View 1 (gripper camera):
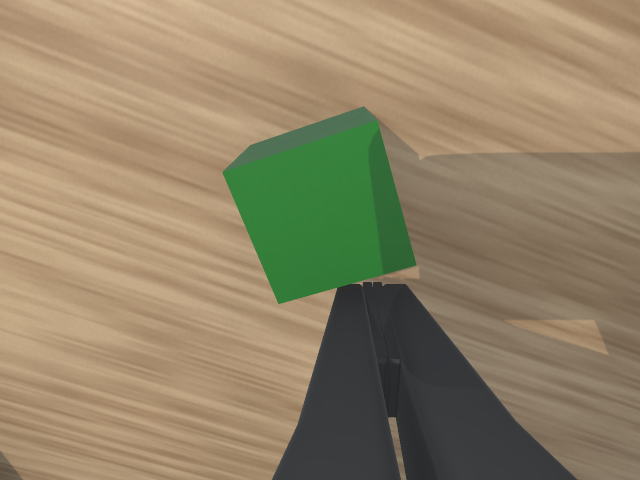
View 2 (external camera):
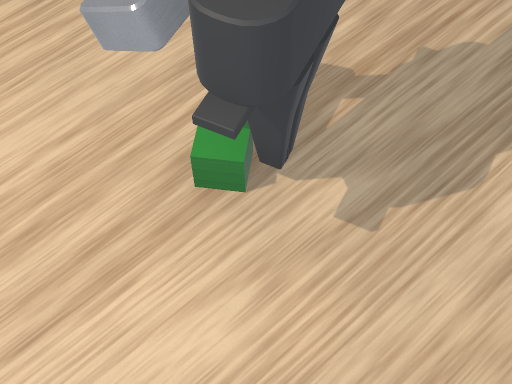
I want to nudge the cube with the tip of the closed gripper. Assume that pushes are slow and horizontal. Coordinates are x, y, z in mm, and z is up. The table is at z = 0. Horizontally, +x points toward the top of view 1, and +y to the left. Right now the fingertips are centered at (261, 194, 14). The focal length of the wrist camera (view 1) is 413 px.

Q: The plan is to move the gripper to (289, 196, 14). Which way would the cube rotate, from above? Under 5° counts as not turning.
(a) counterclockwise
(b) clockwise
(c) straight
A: a

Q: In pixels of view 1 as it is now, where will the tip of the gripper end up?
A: (370, 190)

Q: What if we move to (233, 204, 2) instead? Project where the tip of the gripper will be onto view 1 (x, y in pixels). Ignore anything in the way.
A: (329, 366)

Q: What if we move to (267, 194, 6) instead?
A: (369, 265)

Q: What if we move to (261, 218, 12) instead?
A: (273, 300)

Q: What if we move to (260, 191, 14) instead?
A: (386, 309)

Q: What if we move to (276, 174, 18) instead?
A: (470, 254)

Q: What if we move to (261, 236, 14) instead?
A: (198, 303)
